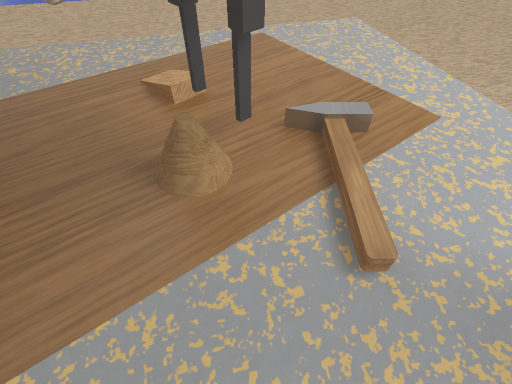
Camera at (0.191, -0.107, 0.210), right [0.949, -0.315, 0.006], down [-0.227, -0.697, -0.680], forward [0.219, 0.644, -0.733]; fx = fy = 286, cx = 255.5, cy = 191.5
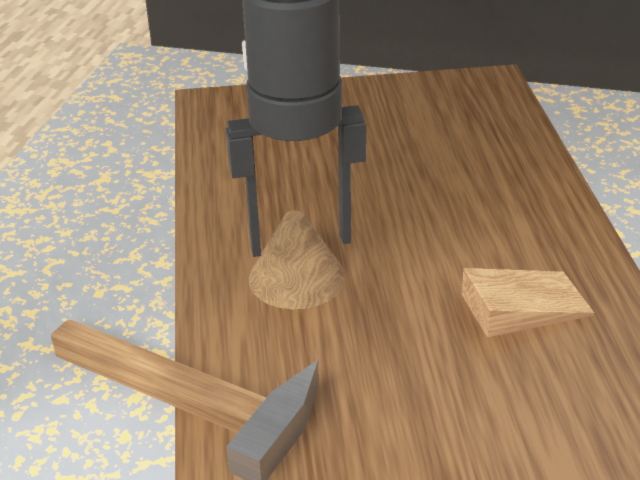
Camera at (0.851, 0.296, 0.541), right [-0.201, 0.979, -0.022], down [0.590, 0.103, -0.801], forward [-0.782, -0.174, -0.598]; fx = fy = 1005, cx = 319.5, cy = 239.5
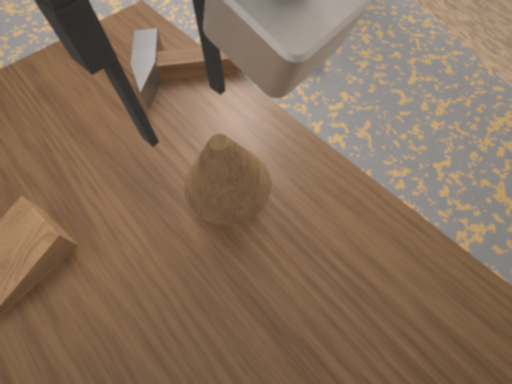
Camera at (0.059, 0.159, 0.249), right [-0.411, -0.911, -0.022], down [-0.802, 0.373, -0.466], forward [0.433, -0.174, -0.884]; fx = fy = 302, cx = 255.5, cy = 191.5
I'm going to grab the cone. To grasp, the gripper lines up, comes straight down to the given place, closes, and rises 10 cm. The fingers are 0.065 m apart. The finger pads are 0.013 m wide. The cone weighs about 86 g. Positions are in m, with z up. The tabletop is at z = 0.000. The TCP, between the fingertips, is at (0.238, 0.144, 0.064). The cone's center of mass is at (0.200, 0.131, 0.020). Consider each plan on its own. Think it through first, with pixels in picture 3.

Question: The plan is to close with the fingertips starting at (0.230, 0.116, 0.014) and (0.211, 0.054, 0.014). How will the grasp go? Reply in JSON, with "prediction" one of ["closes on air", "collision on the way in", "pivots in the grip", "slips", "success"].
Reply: Open fingertips: (228, 146) and (295, 139)
Their height above the table: 0.014 m
Way in: a finger hits the cone at (224, 142).
Answer: {"prediction": "collision on the way in"}

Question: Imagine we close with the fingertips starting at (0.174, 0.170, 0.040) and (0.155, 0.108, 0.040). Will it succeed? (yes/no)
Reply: Open fingertips: (187, 204) and (271, 194)
Their height above the table: 0.040 m
Way in: clear.
Between the pads: nothing. They close 0.010 m to the side of it.
Answer: no
